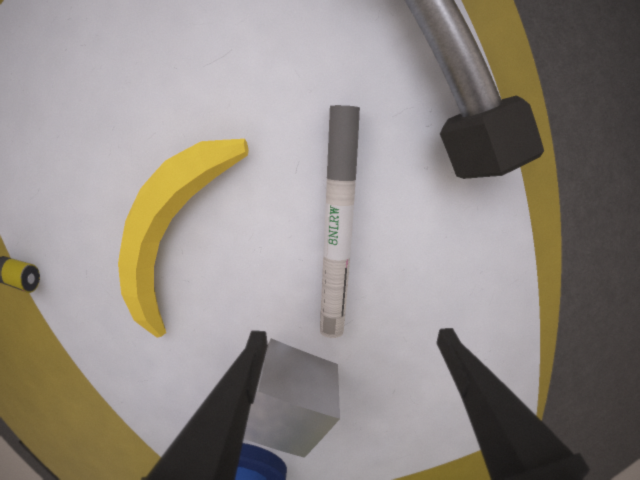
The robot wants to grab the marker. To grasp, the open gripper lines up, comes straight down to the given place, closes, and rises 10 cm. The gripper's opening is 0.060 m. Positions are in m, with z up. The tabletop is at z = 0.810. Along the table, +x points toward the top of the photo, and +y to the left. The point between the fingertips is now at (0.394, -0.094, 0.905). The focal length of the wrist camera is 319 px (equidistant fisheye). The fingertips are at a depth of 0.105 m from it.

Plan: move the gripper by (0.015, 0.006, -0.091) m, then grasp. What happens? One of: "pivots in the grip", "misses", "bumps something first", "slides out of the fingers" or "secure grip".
secure grip

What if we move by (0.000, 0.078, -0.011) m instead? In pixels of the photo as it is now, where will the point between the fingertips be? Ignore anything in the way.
(157, 313)

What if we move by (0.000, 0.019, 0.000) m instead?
(299, 339)

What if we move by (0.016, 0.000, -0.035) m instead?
(349, 257)

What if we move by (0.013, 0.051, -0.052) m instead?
(241, 249)
